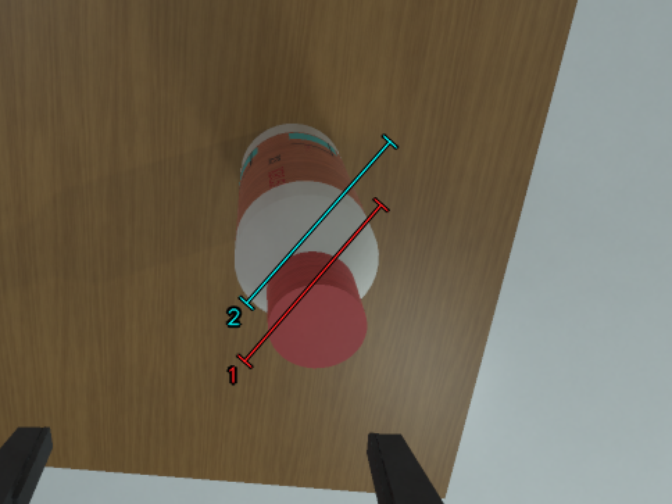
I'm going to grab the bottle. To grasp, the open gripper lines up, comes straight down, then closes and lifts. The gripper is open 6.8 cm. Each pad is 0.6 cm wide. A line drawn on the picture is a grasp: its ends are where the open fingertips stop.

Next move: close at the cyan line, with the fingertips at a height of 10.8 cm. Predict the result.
A finger catches its edge, and pushes it aside.
